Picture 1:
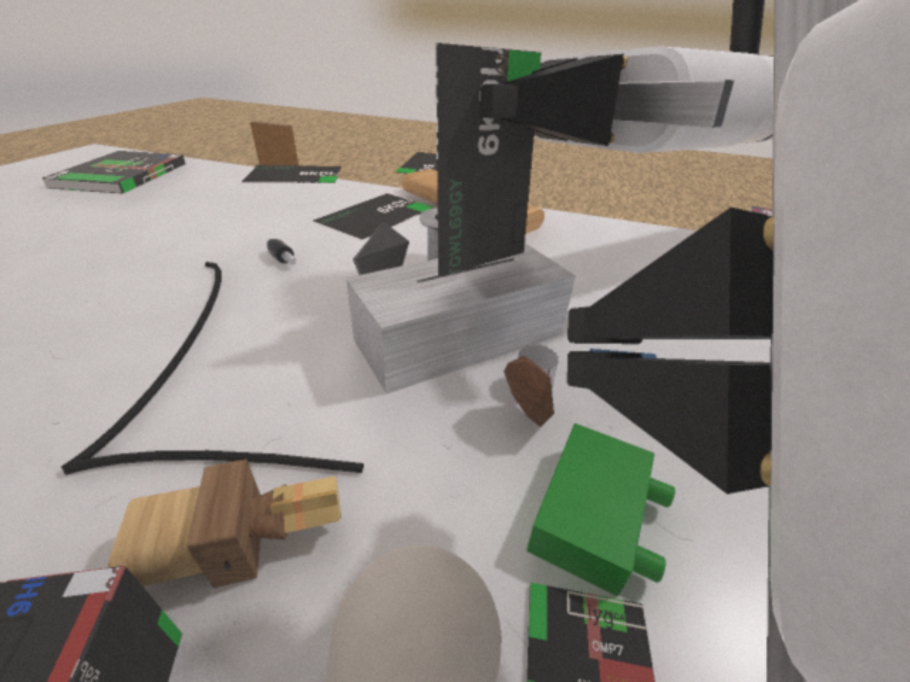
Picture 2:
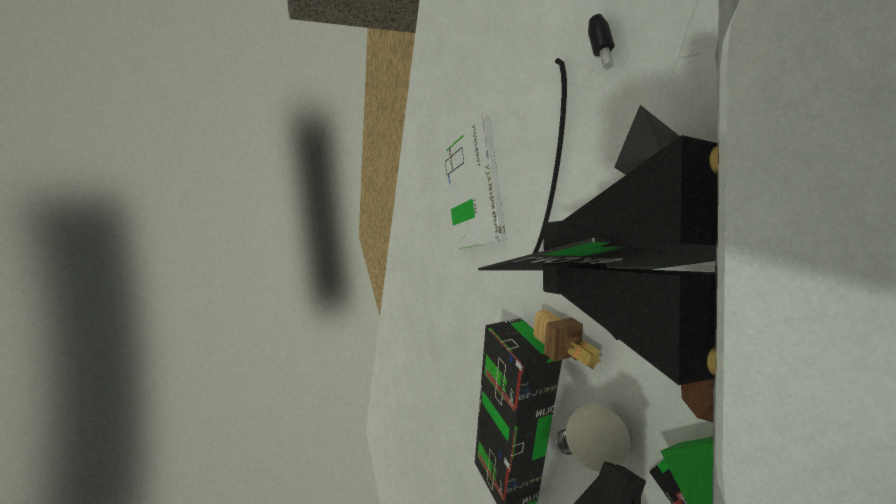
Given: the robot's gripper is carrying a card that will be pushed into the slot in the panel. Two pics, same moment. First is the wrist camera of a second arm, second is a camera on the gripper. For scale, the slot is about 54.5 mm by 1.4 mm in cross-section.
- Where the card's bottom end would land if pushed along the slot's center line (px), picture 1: (483, 271)
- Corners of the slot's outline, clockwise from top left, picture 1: (419, 280), (512, 258), (514, 259), (420, 281)
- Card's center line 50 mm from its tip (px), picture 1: (488, 150)
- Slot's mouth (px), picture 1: (469, 269)
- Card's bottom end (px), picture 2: (707, 261)

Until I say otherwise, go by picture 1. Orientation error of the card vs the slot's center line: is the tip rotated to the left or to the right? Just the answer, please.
Right

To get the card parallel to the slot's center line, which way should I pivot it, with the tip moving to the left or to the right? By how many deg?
Left, 2°
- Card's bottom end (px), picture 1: (484, 263)
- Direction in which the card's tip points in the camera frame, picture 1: [-0.01, 0.87, 0.49]
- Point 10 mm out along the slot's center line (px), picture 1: (470, 250)

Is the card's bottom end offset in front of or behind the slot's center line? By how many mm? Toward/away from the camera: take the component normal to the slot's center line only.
In front, 0.7 mm

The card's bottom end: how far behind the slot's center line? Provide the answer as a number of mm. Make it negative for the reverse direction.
-0.7
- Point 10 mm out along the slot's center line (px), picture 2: (681, 251)

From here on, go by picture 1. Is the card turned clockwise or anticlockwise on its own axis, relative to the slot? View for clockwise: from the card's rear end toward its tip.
Anticlockwise

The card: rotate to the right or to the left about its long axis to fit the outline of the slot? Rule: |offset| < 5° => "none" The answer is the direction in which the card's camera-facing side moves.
Left

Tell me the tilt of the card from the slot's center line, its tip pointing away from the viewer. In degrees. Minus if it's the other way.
-8

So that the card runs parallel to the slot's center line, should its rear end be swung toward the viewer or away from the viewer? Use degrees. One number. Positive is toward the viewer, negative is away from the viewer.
8
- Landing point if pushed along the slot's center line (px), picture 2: (713, 259)
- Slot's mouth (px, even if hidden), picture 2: (699, 248)

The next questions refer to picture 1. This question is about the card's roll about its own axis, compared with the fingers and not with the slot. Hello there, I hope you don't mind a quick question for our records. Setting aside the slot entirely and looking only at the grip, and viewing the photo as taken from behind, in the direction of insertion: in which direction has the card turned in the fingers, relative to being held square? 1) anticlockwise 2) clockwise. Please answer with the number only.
1

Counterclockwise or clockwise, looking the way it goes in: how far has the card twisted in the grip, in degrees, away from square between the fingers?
counterclockwise, 9 degrees

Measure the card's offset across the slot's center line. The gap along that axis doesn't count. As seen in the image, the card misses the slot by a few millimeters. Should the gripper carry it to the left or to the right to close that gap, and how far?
To the left, 7.0 mm
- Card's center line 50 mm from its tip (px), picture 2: (612, 259)
